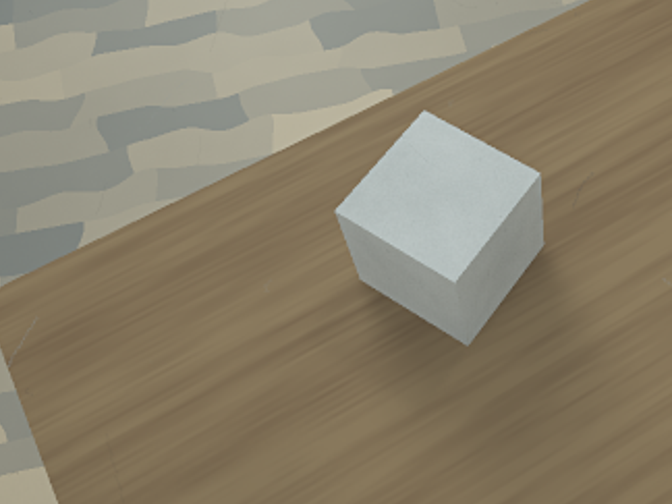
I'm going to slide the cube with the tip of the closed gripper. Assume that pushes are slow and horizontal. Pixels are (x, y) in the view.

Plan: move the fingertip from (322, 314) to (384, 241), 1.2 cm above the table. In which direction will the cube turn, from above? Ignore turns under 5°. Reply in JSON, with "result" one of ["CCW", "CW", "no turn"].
{"result": "CW"}
